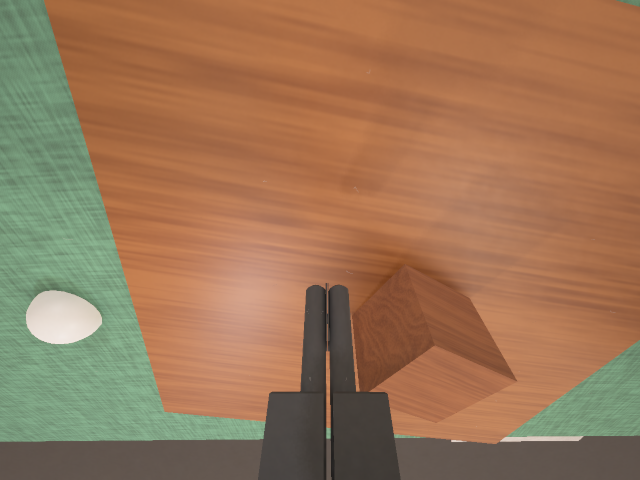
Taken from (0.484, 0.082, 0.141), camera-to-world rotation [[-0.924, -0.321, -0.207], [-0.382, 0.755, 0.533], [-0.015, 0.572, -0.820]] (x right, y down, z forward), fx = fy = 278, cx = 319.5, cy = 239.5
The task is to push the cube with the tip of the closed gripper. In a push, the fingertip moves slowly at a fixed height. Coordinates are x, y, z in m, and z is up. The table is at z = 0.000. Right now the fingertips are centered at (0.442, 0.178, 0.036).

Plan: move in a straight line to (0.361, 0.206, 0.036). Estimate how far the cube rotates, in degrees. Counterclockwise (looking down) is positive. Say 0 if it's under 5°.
0

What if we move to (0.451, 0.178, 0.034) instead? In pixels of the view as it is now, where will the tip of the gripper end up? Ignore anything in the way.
(312, 281)

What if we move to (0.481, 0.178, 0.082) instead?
(230, 348)
